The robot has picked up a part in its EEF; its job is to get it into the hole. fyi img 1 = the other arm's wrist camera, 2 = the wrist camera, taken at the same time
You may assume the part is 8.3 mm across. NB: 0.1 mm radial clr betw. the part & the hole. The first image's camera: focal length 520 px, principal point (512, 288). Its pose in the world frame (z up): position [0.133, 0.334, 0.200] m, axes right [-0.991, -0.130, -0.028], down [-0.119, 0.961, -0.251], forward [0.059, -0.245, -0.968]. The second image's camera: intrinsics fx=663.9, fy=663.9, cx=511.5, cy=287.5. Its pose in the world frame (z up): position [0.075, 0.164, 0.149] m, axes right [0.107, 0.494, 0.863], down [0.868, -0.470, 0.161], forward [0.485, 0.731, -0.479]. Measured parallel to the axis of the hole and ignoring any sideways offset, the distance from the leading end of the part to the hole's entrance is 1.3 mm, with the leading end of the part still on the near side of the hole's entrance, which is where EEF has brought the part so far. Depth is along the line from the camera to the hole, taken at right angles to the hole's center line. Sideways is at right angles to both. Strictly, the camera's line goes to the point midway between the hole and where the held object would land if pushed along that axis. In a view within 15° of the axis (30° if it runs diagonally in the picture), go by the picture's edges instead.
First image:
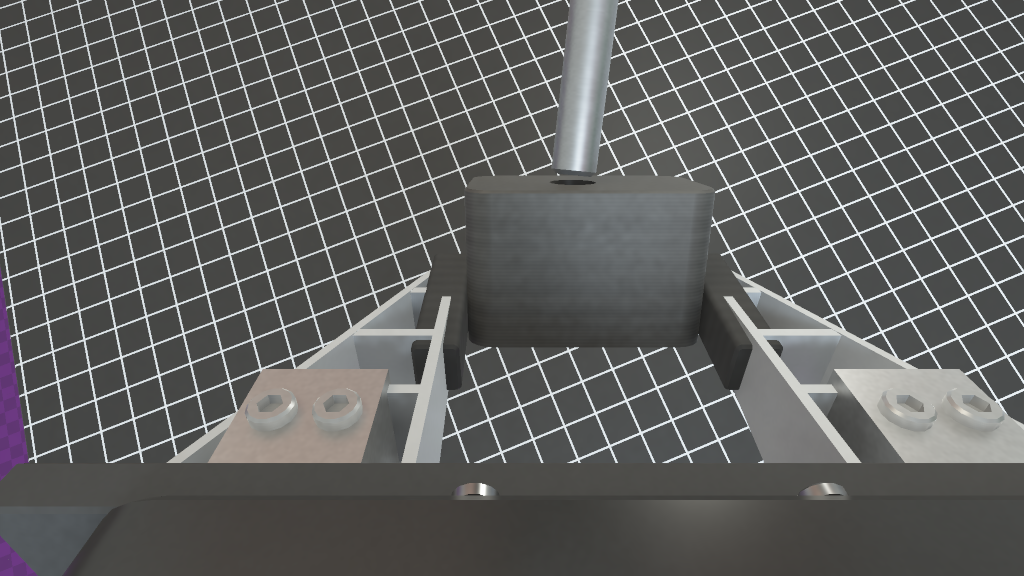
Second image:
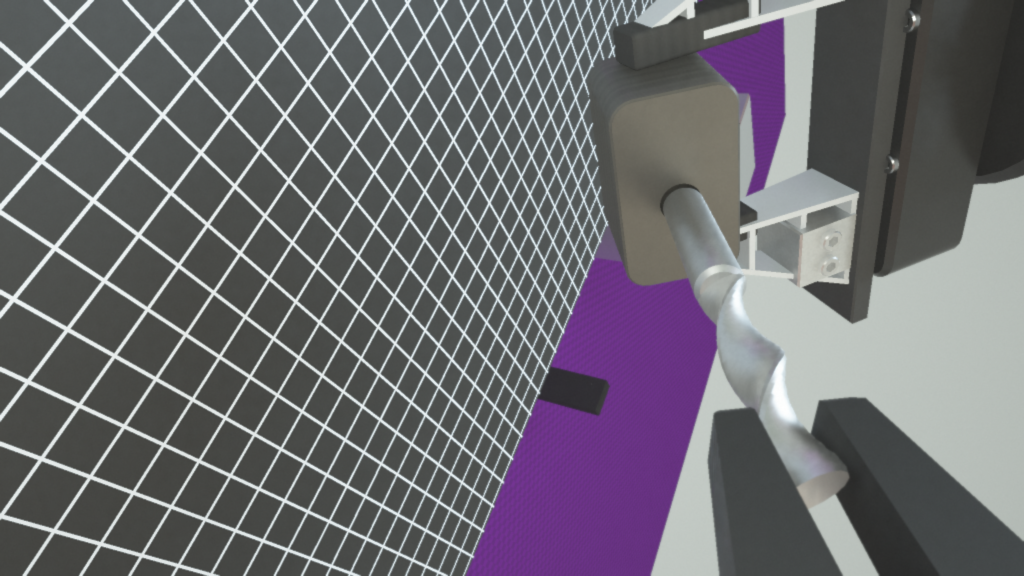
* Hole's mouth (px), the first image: (572, 182)
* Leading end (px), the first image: (573, 175)
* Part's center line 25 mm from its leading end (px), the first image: (590, 30)
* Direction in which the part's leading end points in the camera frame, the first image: [-0.10, 0.97, 0.22]
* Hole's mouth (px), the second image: (680, 202)
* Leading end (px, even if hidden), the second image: (683, 205)
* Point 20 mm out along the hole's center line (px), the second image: (710, 252)
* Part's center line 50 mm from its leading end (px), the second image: (746, 344)
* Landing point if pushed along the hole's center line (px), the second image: (681, 202)
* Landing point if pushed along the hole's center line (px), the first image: (572, 182)
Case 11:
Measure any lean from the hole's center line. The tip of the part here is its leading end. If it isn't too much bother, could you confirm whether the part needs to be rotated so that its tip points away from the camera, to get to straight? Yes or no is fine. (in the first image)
Yes
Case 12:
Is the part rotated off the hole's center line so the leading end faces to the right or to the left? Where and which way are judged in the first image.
Left
